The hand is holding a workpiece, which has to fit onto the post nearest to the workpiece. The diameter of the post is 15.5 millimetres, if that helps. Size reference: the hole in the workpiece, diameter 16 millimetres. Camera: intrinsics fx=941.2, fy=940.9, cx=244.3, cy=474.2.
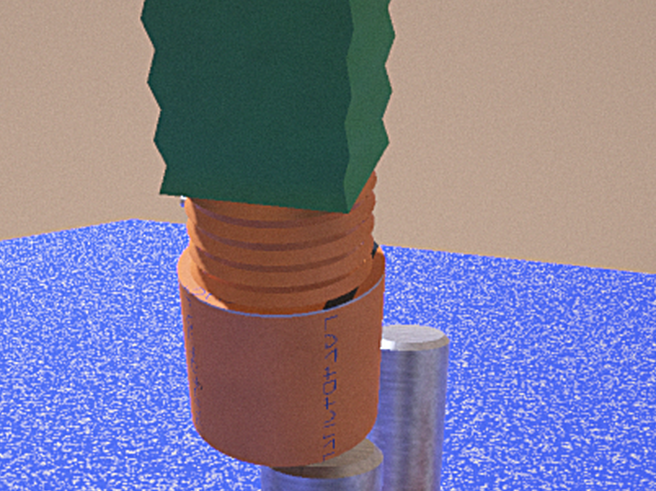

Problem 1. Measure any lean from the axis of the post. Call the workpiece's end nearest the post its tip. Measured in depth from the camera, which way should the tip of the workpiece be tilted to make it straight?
Toward the camera
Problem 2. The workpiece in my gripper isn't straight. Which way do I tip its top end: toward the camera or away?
Away from the camera.
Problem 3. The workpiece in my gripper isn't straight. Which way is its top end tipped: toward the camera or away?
Toward the camera.
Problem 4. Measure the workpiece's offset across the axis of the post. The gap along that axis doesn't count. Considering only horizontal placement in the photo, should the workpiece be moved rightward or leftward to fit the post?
It should be moved rightward.
